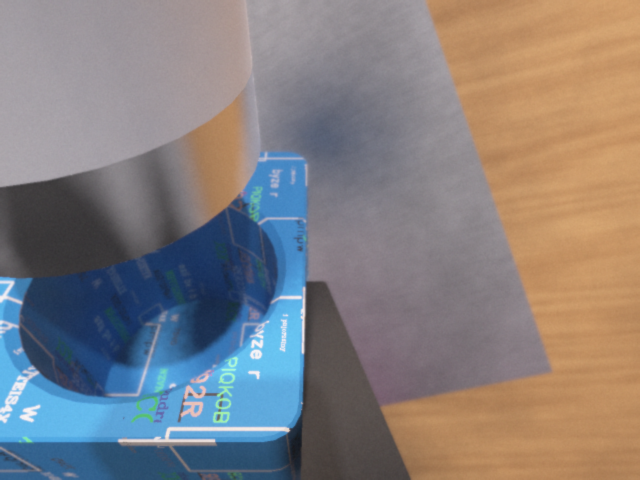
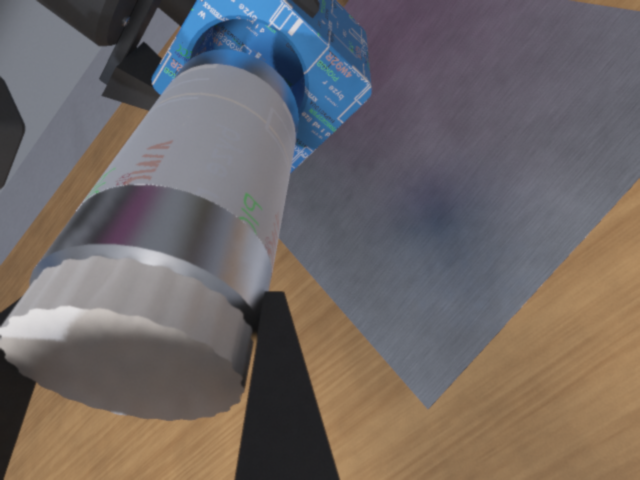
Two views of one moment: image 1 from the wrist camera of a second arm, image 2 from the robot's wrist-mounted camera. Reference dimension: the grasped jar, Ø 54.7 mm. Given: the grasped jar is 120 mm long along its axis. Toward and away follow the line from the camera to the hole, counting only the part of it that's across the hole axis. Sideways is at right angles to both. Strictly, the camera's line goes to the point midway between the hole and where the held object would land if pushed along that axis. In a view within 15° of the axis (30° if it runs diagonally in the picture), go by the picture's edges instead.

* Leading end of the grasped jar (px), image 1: (105, 163)
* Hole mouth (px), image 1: (153, 271)
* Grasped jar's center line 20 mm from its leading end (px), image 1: (52, 44)
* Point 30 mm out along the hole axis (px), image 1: (103, 159)
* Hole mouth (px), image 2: (246, 84)
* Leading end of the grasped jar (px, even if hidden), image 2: (236, 113)
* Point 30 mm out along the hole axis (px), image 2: (234, 114)
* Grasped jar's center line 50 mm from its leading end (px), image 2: (206, 184)
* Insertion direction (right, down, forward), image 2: [0.06, -0.71, 0.70]
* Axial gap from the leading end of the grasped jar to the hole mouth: 28.8 mm
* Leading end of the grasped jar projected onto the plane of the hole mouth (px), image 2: (247, 84)
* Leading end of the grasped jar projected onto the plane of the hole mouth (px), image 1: (153, 269)
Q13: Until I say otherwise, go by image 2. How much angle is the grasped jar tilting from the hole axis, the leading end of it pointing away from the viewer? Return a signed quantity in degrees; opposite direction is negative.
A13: -0.1
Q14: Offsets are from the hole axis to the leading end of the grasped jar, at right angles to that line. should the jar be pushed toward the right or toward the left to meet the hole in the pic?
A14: toward the left
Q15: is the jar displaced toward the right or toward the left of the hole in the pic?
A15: toward the right
